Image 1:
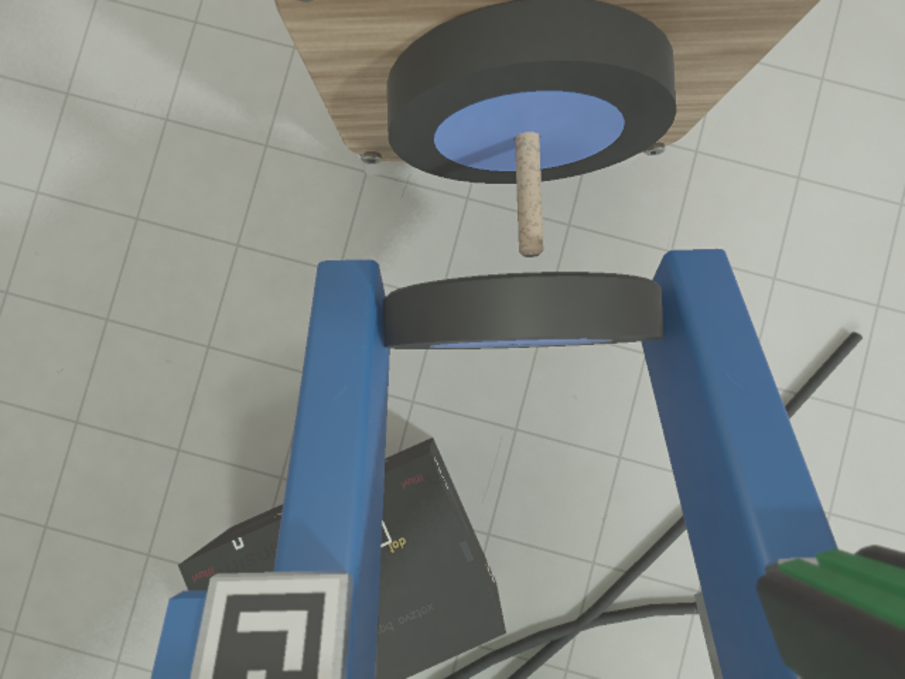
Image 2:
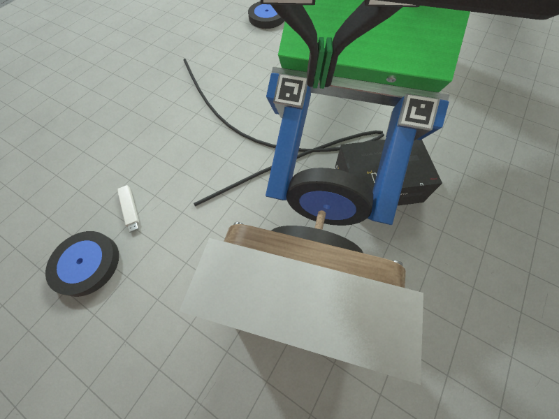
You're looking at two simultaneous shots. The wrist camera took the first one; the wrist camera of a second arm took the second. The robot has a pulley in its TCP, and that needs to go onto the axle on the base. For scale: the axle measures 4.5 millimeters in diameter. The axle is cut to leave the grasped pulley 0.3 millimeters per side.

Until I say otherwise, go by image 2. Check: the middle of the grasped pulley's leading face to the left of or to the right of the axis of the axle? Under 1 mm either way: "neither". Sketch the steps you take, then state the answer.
Leading end at (326, 206), axle at (322, 211)
Gap along the axis ≈ 6.5 mm
Pushed straight on, it lands at (324, 216)
Its miss has a component of 3.5 px to the right
Scale that way ≈ 1.71 px/mm
Offset = 3.5 / 1.71 = 2.0 mm
Final answer: right

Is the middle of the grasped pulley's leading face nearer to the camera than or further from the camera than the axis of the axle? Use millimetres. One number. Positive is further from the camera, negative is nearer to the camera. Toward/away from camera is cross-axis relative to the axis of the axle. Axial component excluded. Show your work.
Image 2: leading end at (326, 206), axle at (322, 211)
Image 1: leading end at (517, 294), axle at (531, 255)
Let g be the gap along the axis, d the offset away from image 2's camera, and s the offset to the right in image 2
s ≈ 2.0 mm
In image 2 it looks 3.5 mm out along the axis: 0.89 g - 0.45 d = 3.5
In image 1 it looks 7.2 mm out along the axis: 0.98 g + 0.19 d - 0.03 s = 7.2
Solving: g = 6.4 mm, d = 5.0 mm
Final answer: +5.0

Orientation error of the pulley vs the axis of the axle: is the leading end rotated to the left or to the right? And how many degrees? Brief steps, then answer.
Leading end at (326, 206)
10 mm back along its center line: (329, 193)
If it were straight, that would be at (329, 193)
The difference has a component of 0.0 px to the right
At about 1.62 px/mm, that's 0.0 / 1.62 = 0.0 mm
Its back end leans asin(0.0 / 10) = 0° that way
Final answer: 0°
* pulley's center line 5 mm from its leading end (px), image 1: (518, 319)
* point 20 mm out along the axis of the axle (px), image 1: (535, 363)
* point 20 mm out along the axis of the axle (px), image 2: (328, 183)
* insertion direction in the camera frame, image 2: [-0.26, 0.87, -0.42]
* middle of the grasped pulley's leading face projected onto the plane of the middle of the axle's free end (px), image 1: (516, 261)

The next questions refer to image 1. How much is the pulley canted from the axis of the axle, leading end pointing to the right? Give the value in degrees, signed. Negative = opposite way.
0
